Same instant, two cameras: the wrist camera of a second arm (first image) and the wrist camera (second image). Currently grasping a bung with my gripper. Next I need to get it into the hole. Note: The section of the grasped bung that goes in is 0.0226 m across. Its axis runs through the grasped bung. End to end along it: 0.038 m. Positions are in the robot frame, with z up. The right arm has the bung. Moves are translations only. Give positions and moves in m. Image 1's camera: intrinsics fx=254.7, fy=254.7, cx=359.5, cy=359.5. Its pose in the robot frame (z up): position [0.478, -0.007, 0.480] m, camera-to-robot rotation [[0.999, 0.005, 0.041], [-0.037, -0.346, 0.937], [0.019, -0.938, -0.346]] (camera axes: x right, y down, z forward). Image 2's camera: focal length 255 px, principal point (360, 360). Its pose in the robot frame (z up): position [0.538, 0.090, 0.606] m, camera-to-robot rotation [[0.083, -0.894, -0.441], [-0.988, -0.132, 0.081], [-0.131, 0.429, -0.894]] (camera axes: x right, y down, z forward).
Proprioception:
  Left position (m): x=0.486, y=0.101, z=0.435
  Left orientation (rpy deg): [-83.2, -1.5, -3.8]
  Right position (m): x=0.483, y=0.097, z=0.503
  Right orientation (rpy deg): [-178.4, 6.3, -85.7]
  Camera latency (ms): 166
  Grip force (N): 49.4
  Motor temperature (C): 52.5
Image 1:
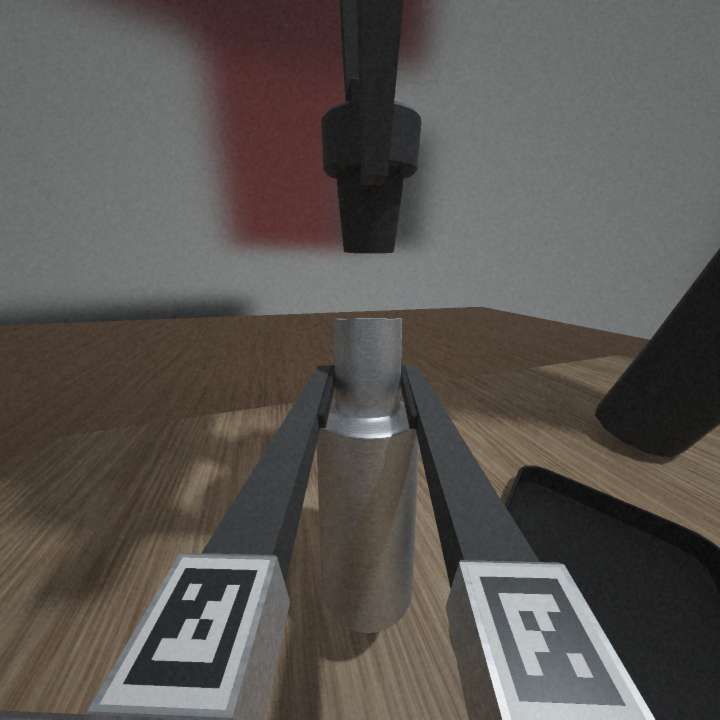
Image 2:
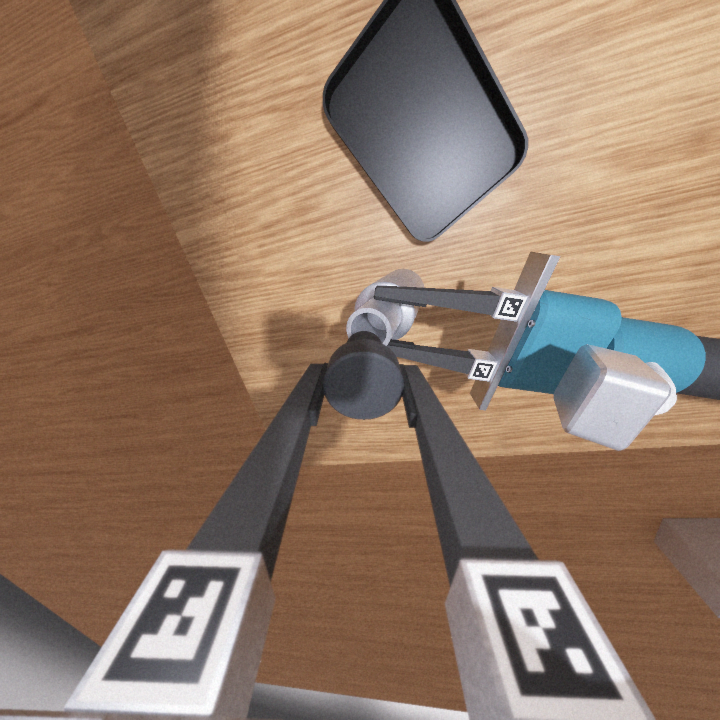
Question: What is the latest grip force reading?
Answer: 49.4 N
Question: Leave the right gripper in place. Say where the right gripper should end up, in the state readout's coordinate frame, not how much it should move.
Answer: x=0.483, y=0.097, z=0.503
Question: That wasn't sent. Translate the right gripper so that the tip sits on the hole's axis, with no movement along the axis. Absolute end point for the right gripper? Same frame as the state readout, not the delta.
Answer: x=0.483, y=0.102, z=0.502
